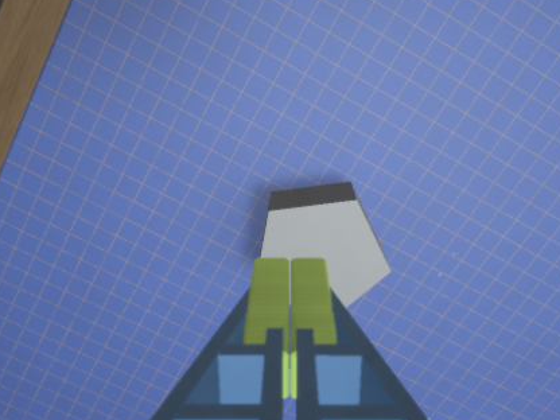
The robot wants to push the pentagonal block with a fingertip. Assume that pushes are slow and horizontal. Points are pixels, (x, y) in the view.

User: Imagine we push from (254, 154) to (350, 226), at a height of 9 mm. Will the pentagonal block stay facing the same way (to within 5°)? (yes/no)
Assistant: no

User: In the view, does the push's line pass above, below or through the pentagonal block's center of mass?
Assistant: Above it

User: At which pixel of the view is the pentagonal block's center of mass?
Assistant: (318, 247)

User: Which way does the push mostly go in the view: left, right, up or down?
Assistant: right
